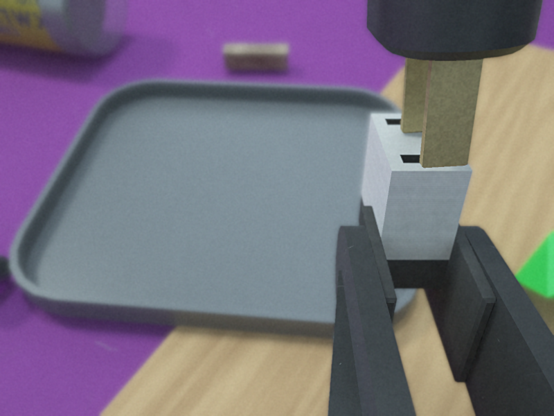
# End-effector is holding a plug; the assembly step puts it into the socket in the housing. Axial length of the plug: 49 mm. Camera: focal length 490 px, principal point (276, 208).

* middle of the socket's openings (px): (416, 139)
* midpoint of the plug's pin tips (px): (431, 147)
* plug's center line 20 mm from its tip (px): (445, 5)
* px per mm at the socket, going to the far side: 2.8
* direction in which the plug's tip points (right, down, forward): [0.06, 0.86, 0.51]

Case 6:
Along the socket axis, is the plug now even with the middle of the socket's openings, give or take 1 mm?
yes
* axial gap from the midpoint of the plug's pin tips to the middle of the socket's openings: 0.9 mm
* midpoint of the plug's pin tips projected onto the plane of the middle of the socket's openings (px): (430, 152)

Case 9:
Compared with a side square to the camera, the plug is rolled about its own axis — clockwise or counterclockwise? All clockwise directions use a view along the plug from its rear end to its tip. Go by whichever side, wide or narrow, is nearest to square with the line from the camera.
counterclockwise

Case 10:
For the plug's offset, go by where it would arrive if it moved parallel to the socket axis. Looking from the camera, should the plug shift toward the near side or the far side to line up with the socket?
Far side

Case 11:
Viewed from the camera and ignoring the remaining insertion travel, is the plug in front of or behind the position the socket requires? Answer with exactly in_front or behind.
in_front

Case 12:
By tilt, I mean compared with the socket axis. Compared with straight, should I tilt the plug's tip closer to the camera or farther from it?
Farther from the camera.

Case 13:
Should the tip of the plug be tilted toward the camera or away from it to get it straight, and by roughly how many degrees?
Away from the camera, 3°
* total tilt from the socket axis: 6°
